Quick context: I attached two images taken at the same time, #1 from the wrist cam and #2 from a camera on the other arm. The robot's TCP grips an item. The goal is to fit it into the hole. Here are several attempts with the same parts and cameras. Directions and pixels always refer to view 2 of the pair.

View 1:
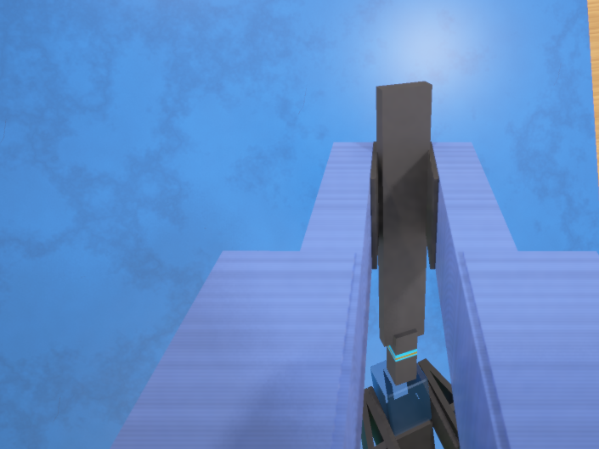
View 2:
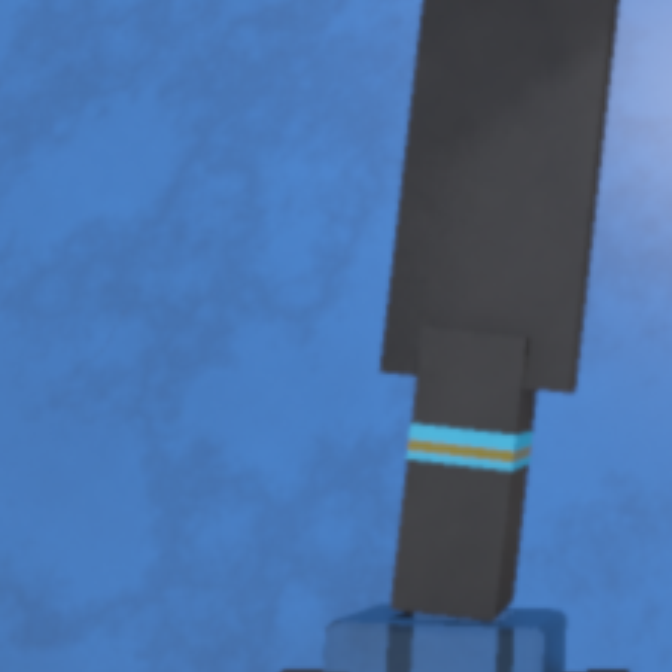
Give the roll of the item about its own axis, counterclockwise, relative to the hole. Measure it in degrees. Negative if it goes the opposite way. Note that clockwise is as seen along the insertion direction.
-1

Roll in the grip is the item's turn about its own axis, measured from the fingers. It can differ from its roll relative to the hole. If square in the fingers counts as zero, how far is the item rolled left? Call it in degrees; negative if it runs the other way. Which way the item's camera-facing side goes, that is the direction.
-23

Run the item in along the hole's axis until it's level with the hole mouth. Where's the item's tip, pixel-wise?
(453, 618)

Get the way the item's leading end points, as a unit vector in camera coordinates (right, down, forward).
[-0.11, 0.99, -0.03]

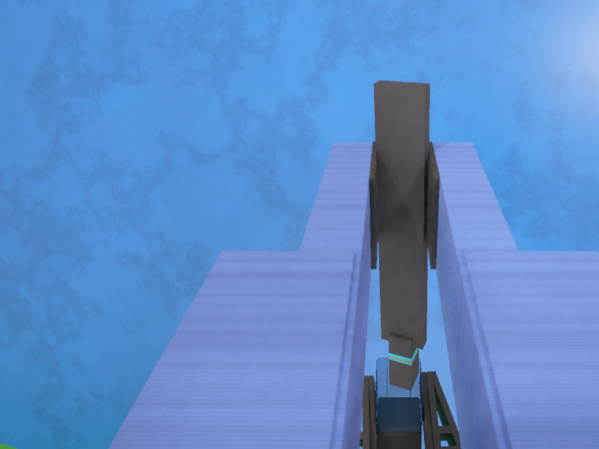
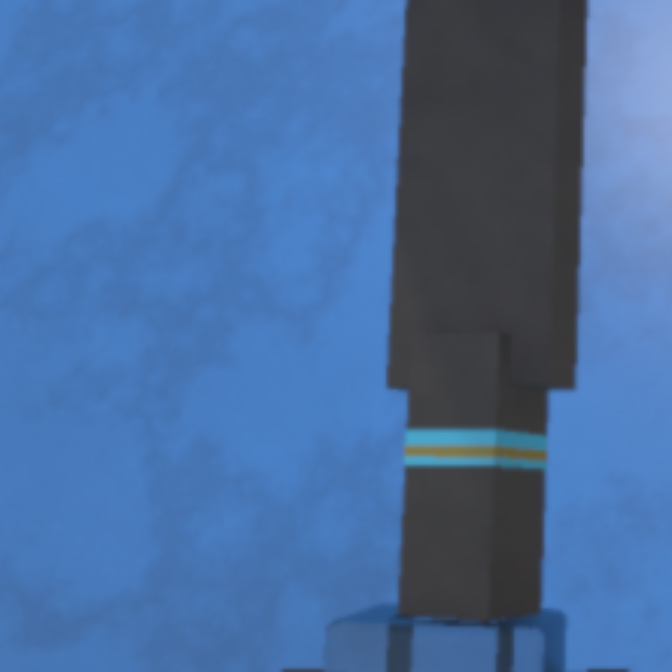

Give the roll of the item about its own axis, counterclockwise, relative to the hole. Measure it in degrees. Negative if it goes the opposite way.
-21

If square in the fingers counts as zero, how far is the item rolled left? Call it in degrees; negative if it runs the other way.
21

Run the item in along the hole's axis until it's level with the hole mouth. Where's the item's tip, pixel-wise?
(470, 619)

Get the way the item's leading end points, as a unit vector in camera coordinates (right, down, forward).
[-0.02, 0.99, -0.14]

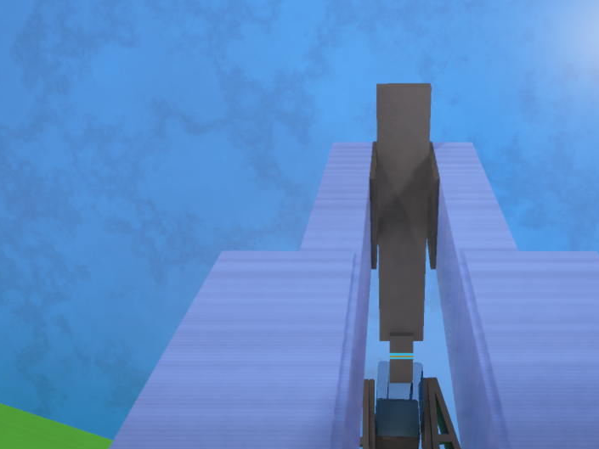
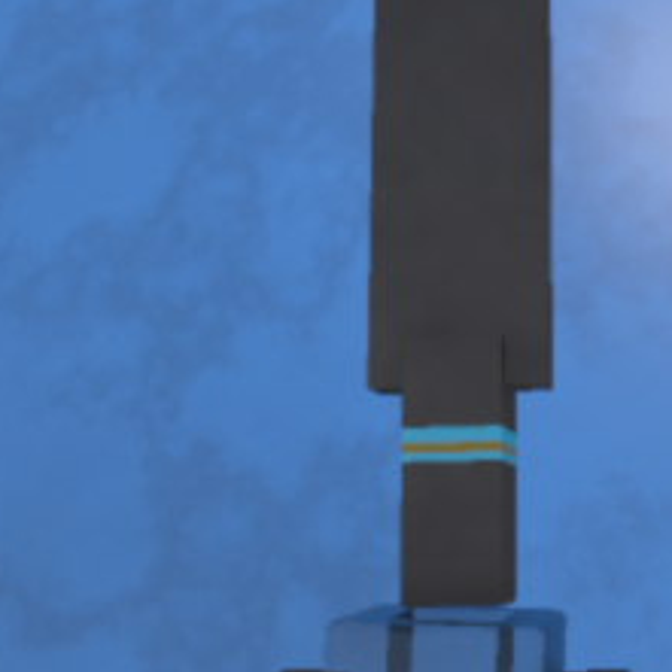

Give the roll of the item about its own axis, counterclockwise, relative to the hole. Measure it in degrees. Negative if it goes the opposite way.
0

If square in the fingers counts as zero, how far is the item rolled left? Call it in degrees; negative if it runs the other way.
0

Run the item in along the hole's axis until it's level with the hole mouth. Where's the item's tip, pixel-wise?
(459, 612)

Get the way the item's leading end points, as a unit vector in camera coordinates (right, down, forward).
[0.02, 0.98, -0.18]
